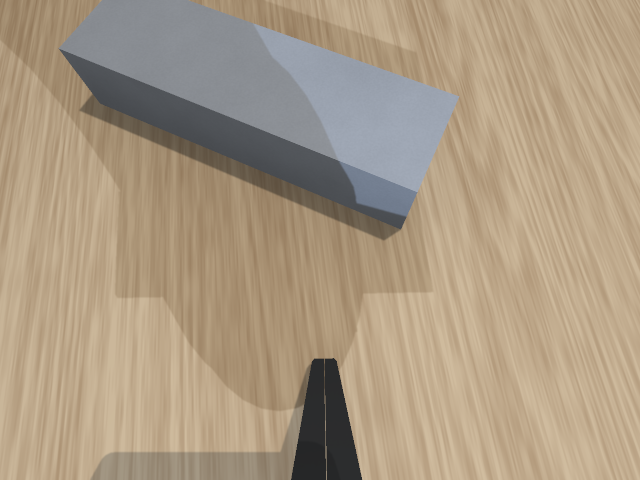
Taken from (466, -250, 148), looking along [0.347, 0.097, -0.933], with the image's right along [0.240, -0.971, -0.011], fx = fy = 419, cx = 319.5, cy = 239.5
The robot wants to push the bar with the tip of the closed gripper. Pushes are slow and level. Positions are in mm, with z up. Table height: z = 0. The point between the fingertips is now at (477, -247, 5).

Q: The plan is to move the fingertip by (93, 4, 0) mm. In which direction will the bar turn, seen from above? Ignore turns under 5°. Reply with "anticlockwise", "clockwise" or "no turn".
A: anticlockwise

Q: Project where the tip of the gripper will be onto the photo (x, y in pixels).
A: (368, 129)

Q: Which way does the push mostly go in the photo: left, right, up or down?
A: up

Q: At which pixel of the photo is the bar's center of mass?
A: (258, 100)

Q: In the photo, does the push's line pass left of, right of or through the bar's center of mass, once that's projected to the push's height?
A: Right of it

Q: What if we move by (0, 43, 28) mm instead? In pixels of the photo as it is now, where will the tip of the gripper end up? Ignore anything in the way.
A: (173, 315)

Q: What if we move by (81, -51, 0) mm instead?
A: (504, 183)

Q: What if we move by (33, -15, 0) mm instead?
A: (388, 278)
